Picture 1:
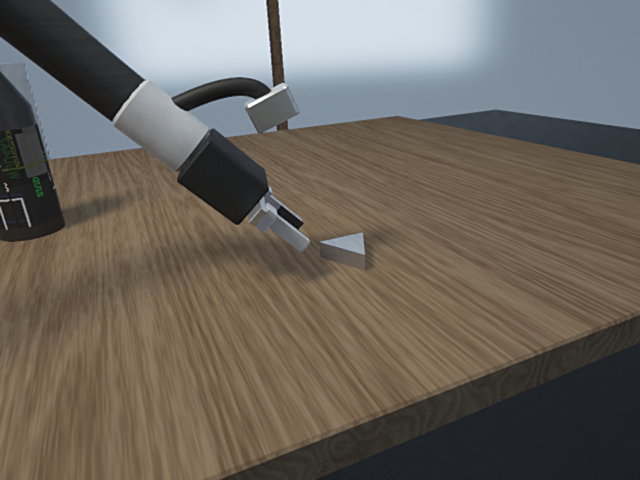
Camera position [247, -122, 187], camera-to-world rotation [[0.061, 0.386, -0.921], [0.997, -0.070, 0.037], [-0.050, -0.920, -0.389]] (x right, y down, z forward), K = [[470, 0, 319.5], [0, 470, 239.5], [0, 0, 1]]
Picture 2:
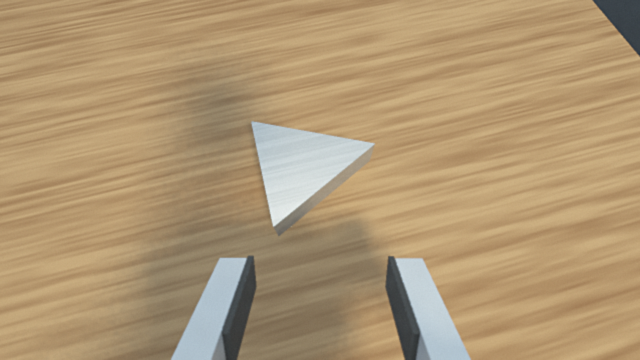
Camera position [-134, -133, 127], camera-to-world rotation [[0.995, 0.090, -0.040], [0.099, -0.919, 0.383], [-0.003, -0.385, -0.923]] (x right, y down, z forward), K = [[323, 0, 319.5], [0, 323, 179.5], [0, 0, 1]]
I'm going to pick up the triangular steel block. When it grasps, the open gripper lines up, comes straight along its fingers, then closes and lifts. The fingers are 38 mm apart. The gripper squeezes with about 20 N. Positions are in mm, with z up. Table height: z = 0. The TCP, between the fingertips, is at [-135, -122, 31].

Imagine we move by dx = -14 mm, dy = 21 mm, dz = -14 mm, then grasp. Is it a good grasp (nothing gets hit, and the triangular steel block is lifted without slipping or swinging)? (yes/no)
no

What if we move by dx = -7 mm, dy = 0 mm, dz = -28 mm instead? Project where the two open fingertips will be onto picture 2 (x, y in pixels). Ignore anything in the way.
[251, 278] and [353, 278]
